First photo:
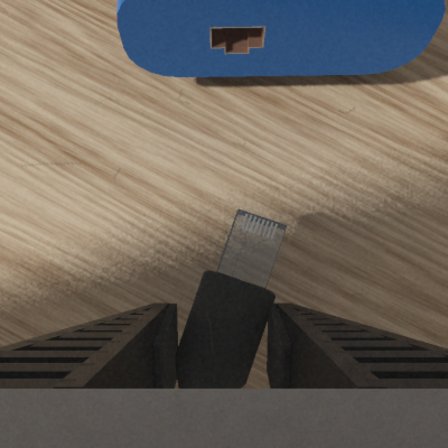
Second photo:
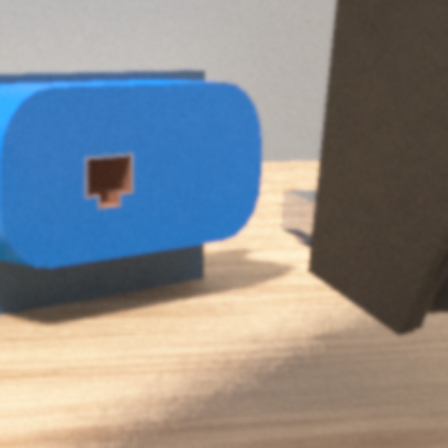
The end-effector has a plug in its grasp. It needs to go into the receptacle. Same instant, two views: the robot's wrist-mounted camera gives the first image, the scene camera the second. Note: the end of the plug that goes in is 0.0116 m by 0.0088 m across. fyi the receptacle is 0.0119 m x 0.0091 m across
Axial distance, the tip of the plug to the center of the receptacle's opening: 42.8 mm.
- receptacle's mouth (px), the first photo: (237, 37)
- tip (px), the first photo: (261, 219)
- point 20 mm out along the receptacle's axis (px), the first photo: (238, 119)
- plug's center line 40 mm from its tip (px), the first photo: (204, 386)
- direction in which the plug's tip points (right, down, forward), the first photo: [0.32, -0.95, -0.01]
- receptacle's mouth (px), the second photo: (109, 175)
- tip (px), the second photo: (311, 208)
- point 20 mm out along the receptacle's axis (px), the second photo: (189, 184)
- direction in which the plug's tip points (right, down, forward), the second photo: [-0.38, -0.13, 0.91]
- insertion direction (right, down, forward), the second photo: [-0.68, 0.00, 0.73]
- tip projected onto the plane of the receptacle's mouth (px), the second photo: (127, 186)
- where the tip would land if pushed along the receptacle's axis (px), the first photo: (257, 44)
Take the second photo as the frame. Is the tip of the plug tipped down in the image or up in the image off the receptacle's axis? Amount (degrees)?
up, 10 deg
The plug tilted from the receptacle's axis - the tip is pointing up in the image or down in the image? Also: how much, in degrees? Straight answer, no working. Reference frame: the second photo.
up, 10 deg
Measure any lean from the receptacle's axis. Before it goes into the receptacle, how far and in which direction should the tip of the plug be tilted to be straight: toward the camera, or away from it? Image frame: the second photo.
19° toward the camera
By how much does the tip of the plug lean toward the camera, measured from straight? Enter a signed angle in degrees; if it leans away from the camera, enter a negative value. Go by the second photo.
-19°
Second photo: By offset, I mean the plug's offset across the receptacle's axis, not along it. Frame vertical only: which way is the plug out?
Toward the bottom
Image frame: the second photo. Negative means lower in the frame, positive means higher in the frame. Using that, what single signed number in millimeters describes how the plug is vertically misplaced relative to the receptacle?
-1.7 mm
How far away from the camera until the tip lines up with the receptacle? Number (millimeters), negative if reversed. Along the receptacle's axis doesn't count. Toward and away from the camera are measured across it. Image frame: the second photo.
-5.2
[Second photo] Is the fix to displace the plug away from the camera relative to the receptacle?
No
